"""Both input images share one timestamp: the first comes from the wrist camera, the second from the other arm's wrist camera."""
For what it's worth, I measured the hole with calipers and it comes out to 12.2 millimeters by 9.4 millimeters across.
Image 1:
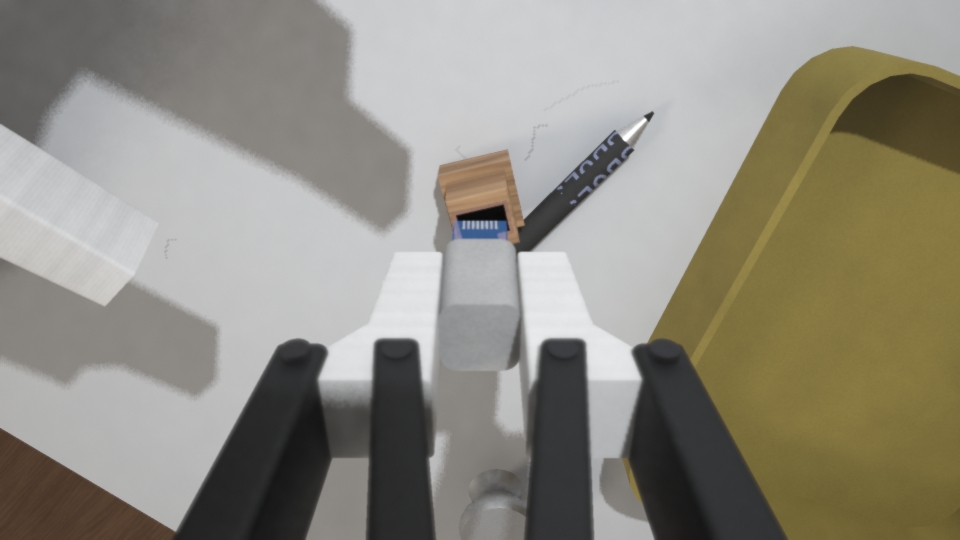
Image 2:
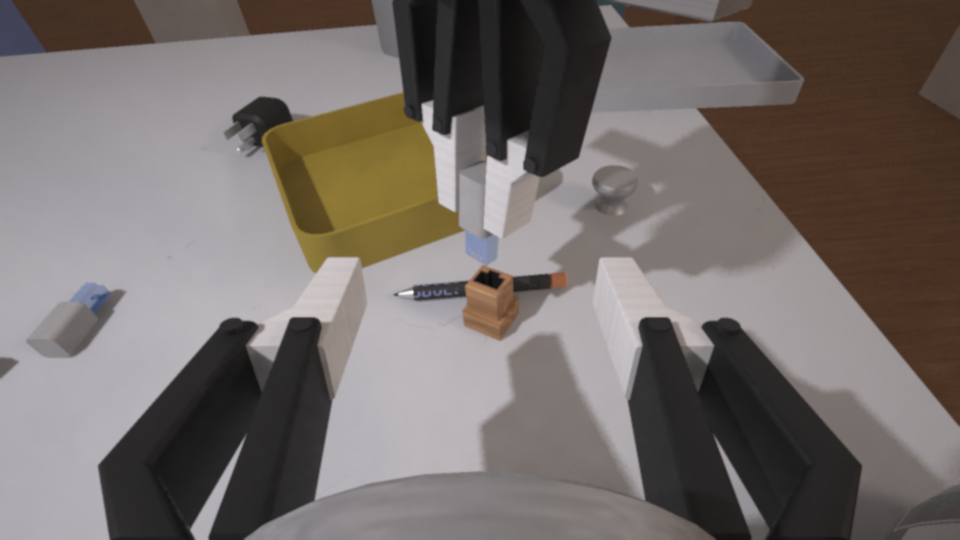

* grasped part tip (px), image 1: [480, 233]
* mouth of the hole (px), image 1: [483, 223]
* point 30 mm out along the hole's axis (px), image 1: [485, 274]
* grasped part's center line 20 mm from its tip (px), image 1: [480, 282]
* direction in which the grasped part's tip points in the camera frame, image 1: [0.00, -0.53, 0.85]
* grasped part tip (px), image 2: [481, 256]
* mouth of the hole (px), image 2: [488, 280]
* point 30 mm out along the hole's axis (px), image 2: [485, 227]
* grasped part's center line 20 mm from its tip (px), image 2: [482, 214]
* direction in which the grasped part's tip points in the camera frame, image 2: [-0.03, 0.77, 0.64]
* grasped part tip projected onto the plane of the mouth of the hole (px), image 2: [483, 286]
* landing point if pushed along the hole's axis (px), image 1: [478, 205]

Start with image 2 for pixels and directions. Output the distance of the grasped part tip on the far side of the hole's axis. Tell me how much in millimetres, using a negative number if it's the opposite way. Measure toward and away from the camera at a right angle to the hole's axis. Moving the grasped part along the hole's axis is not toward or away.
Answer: -3.9

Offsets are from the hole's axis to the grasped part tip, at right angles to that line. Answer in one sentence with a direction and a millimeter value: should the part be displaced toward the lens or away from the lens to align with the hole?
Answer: It should be displaced 3.9 mm away from the lens.

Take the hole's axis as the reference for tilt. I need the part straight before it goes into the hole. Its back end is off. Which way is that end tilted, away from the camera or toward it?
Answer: Away from the camera.

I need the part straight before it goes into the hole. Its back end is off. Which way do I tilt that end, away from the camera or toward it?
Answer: Toward the camera.

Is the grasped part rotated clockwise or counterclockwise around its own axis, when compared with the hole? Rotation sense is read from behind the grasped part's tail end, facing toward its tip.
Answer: clockwise

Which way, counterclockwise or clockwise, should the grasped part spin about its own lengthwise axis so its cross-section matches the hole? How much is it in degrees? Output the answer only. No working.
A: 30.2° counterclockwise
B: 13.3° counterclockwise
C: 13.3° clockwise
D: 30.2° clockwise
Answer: B

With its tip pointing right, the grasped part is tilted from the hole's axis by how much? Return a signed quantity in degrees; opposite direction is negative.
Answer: -5.7

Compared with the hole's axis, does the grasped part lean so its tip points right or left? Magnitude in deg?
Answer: left, 5.7°

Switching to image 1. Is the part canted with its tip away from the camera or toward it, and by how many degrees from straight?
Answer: Tip toward the camera, 7.1°

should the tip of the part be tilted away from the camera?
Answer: yes
